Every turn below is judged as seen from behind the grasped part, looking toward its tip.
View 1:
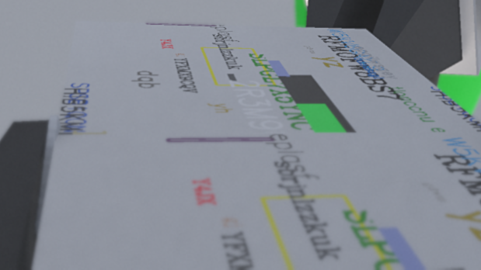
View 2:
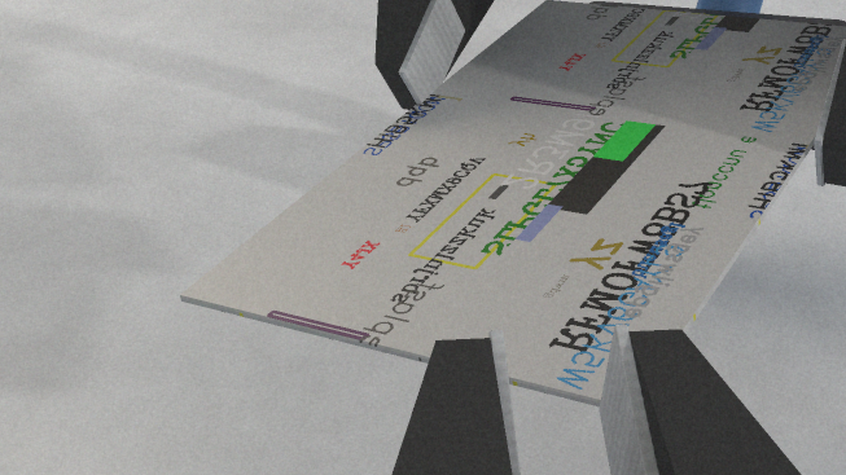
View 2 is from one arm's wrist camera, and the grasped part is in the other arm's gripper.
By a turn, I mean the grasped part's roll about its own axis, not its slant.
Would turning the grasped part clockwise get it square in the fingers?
no
